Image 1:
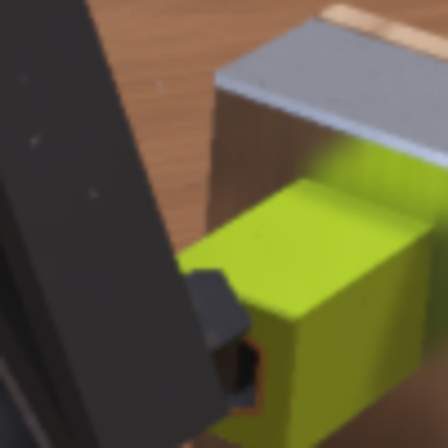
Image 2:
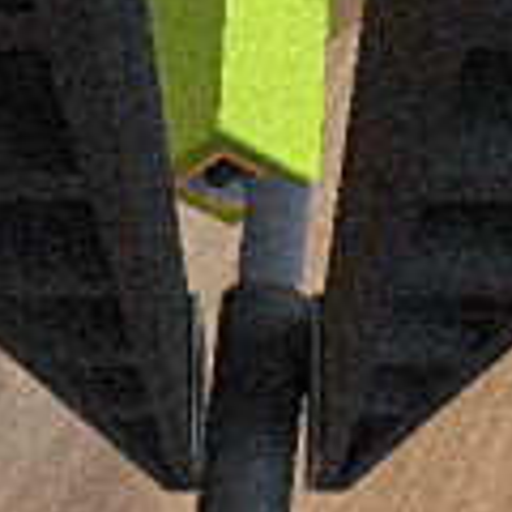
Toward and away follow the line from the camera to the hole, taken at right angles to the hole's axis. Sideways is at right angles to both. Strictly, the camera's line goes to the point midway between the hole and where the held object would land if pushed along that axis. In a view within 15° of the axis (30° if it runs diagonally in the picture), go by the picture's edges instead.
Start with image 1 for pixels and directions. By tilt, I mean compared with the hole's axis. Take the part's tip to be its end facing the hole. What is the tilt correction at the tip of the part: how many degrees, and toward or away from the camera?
4° away from the camera

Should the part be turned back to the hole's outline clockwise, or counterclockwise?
clockwise

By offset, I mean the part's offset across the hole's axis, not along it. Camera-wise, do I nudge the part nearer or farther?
farther

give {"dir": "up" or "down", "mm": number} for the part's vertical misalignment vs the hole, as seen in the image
{"dir": "up", "mm": 4.9}

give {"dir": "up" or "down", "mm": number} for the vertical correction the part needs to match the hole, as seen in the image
{"dir": "down", "mm": 4.9}

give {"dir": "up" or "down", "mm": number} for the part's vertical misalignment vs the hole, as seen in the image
{"dir": "up", "mm": 4.9}
